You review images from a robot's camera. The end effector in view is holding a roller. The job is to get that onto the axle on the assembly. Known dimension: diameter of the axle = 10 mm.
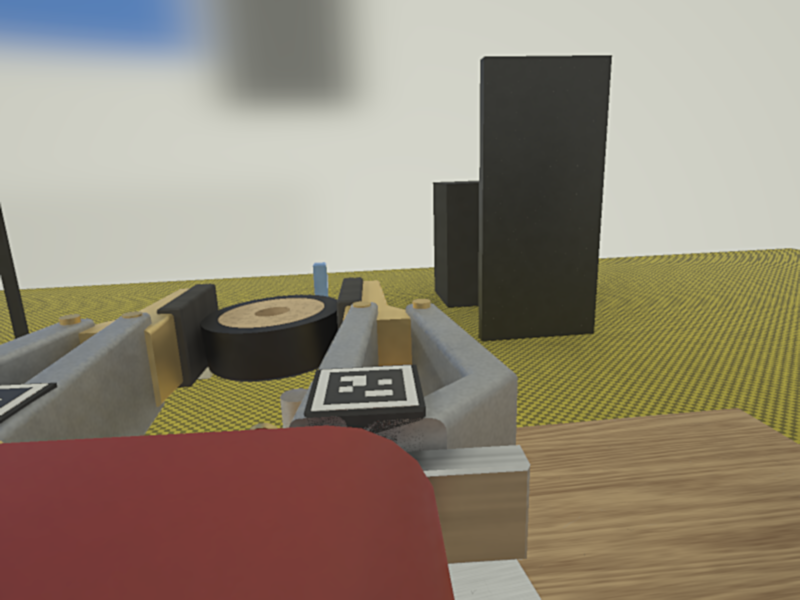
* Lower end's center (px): (278, 355)
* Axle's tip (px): (296, 395)
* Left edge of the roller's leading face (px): (209, 366)
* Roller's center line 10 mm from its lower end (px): (274, 325)
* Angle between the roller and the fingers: 90°
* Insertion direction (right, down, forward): [0.03, 0.97, 0.25]
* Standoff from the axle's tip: 12.5 mm
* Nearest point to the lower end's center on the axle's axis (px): (293, 357)
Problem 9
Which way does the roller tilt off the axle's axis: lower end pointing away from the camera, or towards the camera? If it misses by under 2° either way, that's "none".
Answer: none
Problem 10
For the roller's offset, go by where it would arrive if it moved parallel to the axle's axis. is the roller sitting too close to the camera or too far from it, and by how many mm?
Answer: too far from the camera, 3.5 mm
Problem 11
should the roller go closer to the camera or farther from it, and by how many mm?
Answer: closer to the camera, 3.5 mm
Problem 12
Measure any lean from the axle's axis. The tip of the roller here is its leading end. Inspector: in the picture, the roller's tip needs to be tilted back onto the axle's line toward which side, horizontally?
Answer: Left
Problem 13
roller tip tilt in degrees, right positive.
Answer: 3
